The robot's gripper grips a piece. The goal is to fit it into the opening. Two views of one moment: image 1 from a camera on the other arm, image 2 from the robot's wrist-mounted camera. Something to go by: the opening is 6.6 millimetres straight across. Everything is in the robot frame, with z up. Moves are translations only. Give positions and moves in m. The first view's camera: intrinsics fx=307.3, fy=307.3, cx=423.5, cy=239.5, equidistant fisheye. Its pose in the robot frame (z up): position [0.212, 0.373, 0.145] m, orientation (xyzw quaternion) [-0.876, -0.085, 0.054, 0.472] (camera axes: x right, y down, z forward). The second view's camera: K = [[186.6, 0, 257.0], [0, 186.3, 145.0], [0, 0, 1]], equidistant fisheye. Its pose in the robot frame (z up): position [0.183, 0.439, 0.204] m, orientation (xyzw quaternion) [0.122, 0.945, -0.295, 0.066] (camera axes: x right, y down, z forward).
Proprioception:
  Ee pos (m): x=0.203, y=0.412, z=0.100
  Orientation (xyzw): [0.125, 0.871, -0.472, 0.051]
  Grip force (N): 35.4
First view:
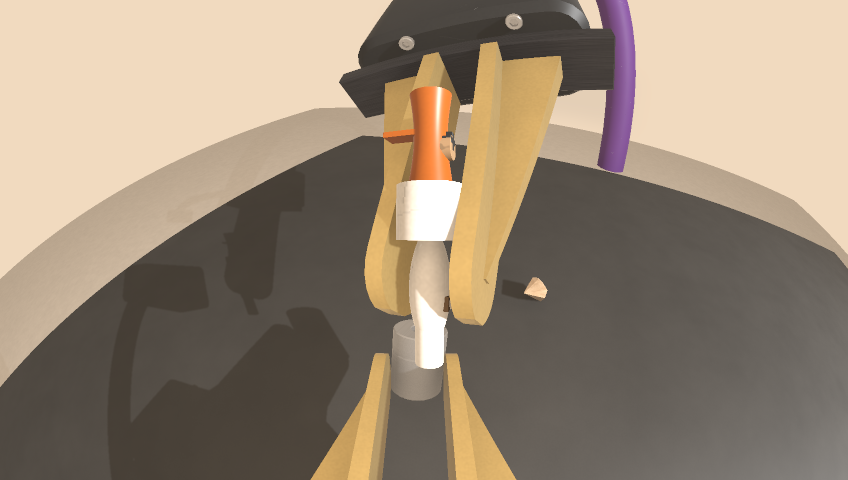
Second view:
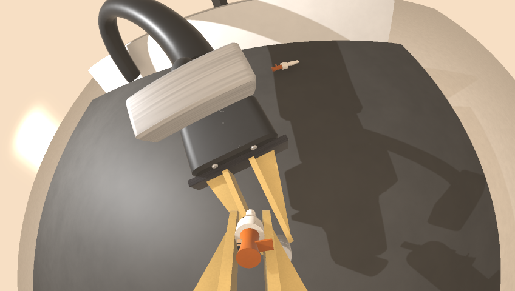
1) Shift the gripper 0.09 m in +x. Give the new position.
x=0.293, y=0.412, z=0.100

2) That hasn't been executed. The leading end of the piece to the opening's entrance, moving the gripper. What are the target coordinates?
x=0.194, y=0.443, z=0.074
